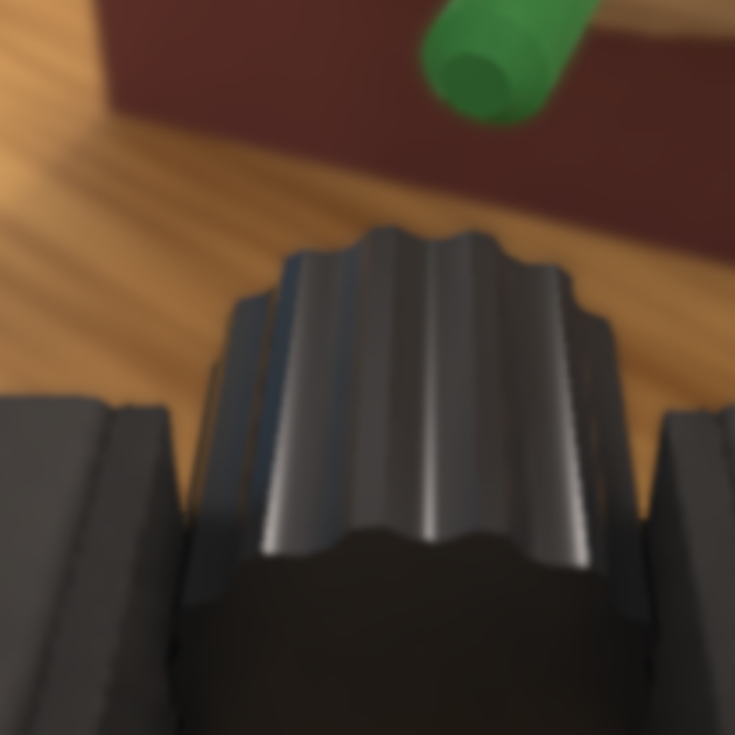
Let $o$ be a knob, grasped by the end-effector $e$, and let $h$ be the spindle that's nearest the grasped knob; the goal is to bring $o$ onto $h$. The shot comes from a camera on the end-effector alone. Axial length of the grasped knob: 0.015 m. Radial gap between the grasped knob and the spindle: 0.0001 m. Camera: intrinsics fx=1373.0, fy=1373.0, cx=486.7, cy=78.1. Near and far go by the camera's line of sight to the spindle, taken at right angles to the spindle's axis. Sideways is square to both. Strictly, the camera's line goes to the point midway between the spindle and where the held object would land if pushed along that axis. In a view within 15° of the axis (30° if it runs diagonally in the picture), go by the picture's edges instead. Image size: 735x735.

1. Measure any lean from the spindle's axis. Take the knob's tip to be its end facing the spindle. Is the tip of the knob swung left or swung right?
It's swung left.

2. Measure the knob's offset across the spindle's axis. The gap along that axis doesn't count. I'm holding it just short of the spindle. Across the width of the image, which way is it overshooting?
To the right.
